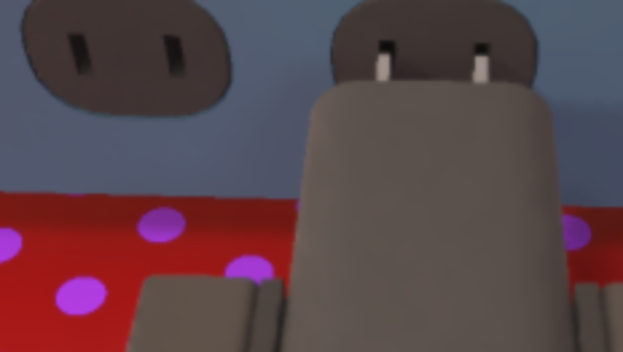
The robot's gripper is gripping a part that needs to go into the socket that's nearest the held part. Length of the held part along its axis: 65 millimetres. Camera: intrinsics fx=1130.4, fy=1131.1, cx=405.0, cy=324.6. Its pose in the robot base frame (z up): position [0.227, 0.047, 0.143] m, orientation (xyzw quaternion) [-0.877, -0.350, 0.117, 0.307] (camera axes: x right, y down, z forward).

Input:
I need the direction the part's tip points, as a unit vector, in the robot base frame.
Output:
[-0.67, 0.74, -0.05]

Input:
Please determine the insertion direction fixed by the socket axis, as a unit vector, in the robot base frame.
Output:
[-0.67, 0.75, 0.00]

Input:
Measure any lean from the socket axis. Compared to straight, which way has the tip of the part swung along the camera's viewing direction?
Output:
Away from the camera

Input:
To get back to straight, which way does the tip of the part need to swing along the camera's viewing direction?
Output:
Toward the camera

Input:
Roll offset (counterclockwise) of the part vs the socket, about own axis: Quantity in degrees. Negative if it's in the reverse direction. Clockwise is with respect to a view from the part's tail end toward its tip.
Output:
+0.8

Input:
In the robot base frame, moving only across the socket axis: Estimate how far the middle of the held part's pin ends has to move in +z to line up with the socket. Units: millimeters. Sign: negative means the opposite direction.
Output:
+0.2

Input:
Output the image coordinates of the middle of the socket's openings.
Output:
[434, 63]

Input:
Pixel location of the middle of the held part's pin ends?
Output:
[432, 74]

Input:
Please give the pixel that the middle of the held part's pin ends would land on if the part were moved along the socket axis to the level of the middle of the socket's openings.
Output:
[432, 64]
